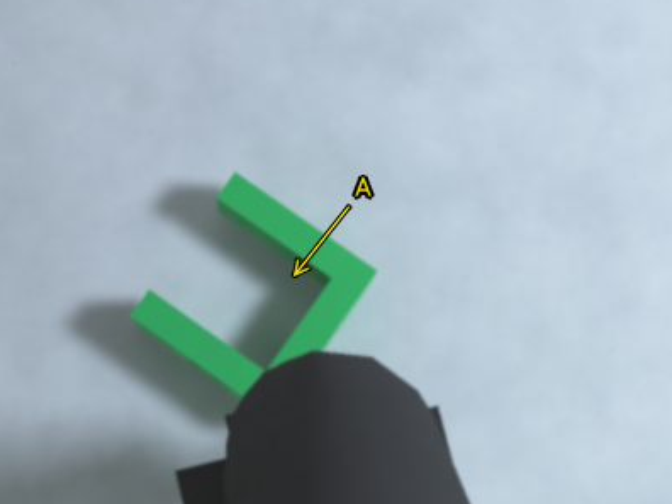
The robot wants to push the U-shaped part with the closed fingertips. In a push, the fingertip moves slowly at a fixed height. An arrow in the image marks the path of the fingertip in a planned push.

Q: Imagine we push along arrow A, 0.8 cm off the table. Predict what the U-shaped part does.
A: It slides along with almost no turn.
